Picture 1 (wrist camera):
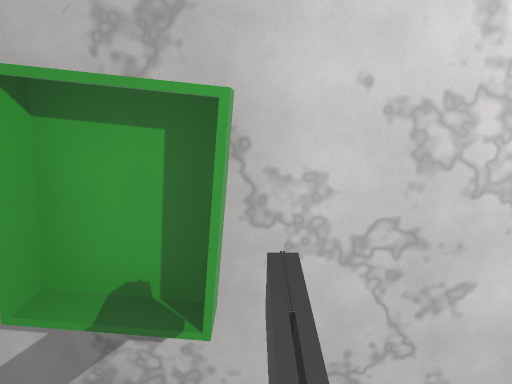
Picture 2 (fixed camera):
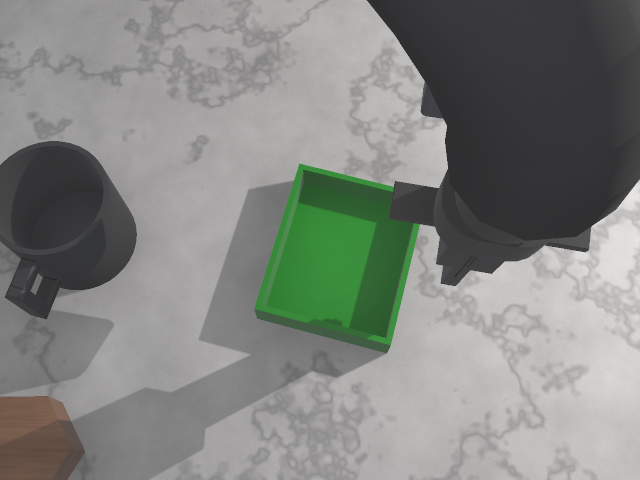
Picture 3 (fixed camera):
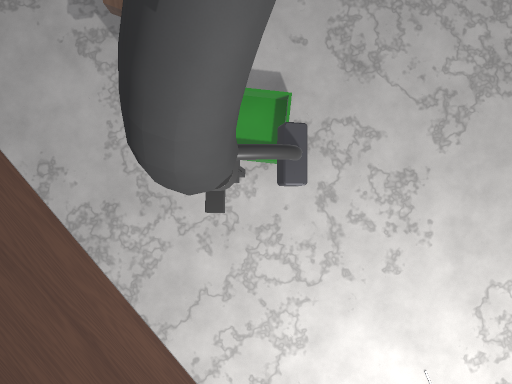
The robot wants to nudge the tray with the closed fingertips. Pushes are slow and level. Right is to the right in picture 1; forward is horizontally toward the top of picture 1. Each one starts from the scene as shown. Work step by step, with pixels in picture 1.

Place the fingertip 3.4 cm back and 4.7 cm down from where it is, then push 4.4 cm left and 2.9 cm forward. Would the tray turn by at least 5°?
Center of mass: (122, 204)
Path: (271, 294) to (179, 241)
The line of the push goes through the center of mass.
That leaves almost no lever to turn it.
Answer: No.

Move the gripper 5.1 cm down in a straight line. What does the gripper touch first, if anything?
Path of the gripper's tip: (280, 281) to (272, 226)
Height above the table: 6.0 cm to 0.9 cm
Nothing is in the way.
Answer: Nothing
